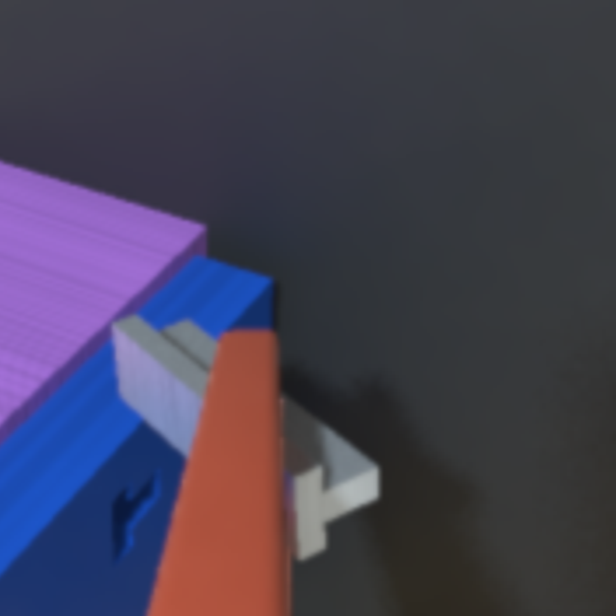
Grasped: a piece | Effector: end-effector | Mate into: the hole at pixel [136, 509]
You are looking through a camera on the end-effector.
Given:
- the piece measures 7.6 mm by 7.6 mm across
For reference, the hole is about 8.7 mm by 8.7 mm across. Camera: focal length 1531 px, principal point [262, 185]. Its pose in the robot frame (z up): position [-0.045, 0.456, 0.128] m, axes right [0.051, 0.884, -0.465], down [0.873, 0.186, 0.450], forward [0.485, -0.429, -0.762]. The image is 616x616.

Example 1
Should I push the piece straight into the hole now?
Not yet. Swing the piece's back end 14° up in the image and 26° away from the camera, pivoting on its tip. Shift the piece 0.0149 m down in the image and 0.0177 m away from the camera. Then slide it straight in.

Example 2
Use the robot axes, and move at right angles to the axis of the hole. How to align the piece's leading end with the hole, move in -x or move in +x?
+x

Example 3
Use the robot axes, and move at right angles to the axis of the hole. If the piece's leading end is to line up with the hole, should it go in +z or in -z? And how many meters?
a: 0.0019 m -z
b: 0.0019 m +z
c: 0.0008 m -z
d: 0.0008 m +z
a

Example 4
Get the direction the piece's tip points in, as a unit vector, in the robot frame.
[0.05, -0.88, -0.48]

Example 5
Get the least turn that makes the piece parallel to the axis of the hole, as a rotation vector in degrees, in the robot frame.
[-29, 3, -8]

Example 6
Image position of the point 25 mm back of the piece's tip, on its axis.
[311, 478]

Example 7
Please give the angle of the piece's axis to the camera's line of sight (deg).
40°

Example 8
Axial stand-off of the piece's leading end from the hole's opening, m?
0.0035 m

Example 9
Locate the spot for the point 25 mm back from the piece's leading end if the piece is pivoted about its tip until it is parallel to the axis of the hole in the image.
[407, 435]

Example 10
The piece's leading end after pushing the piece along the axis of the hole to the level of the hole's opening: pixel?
[120, 334]

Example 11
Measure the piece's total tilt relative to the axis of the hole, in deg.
30°
